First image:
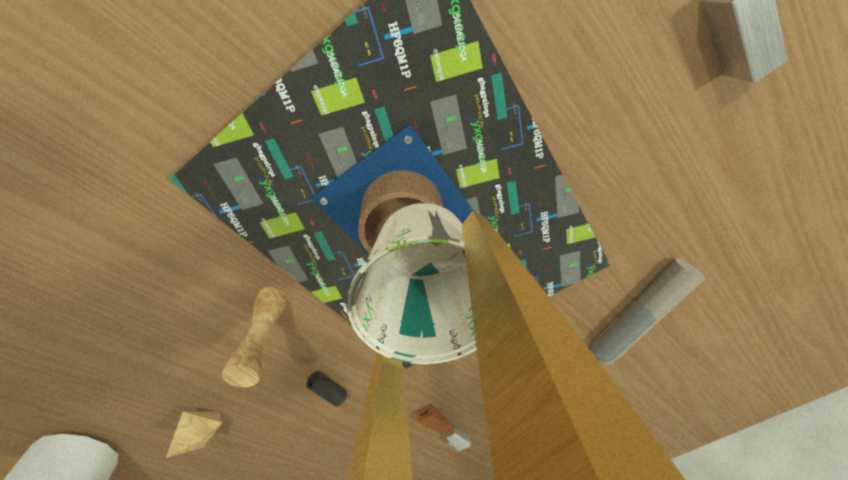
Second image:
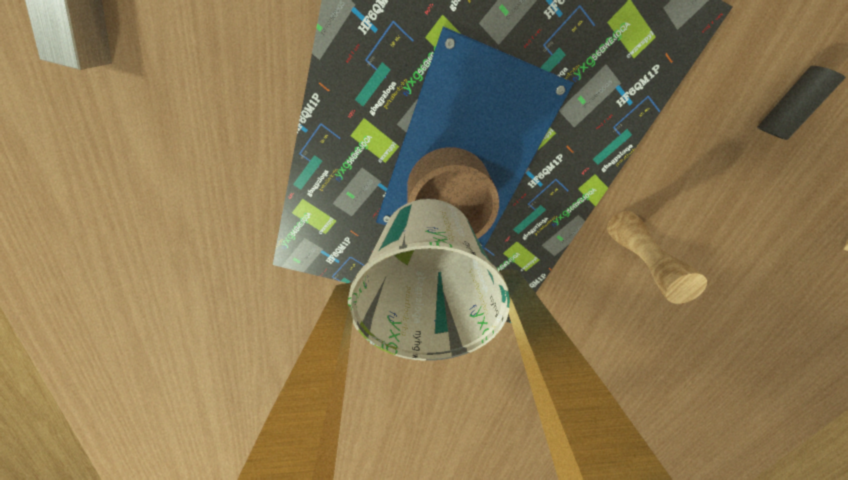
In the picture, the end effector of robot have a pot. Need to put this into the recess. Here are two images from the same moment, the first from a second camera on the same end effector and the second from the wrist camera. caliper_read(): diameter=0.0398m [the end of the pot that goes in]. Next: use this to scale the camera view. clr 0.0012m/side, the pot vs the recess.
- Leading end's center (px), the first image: (422, 242)
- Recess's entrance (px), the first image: (403, 231)
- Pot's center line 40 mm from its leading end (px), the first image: (428, 297)
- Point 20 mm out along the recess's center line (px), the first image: (403, 253)
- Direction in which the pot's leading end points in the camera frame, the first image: [-0.06, -0.51, 0.86]
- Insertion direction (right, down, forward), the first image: [-0.06, -0.56, 0.82]
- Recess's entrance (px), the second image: (453, 208)
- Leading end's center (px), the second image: (427, 237)
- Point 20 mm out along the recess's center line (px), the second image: (458, 228)
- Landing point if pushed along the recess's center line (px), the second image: (424, 208)
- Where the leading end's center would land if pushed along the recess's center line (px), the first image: (419, 211)
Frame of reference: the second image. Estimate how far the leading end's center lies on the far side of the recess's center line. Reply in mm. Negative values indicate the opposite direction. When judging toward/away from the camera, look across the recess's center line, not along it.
-3
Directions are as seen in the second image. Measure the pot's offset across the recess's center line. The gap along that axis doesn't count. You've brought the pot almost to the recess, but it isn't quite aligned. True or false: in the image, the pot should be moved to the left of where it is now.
False
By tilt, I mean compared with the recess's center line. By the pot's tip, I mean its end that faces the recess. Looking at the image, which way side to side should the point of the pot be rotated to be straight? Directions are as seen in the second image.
Left
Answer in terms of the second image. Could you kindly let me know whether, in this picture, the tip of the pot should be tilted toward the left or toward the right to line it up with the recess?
The tip should be tilted toward the left.
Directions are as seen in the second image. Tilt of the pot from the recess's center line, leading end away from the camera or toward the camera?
Toward
